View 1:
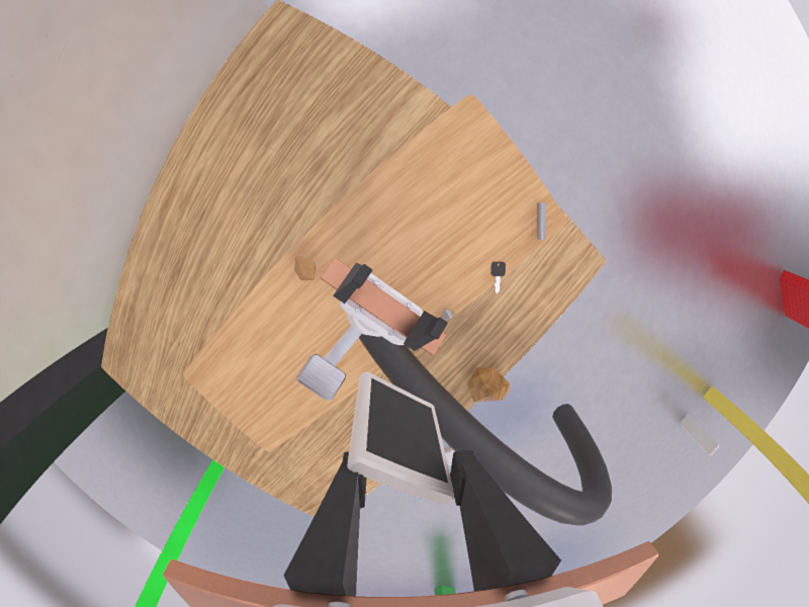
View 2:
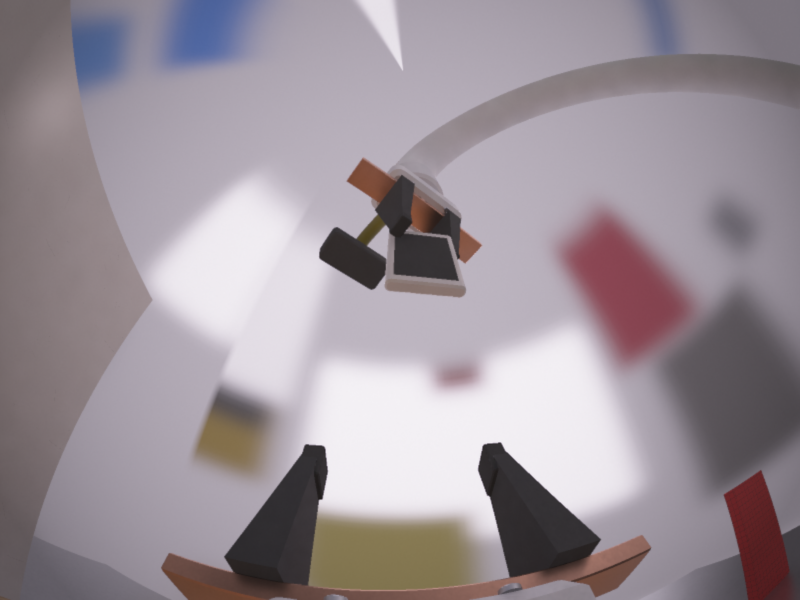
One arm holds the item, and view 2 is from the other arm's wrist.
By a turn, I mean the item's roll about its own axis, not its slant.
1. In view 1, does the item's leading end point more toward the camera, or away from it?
away

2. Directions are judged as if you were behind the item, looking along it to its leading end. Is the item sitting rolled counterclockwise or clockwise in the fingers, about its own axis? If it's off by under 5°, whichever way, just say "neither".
clockwise
